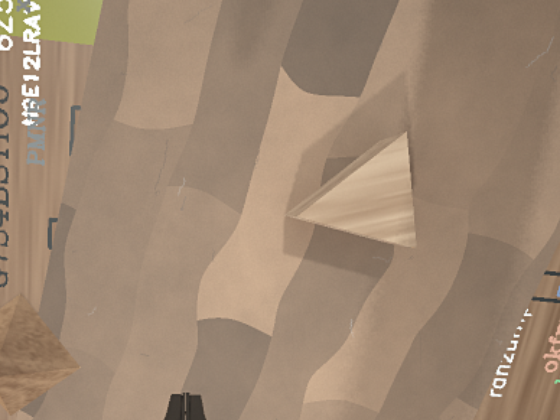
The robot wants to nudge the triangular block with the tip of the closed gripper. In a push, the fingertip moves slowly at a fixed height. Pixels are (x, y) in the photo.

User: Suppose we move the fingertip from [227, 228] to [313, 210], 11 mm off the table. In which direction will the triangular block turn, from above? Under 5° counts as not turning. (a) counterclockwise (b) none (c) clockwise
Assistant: b
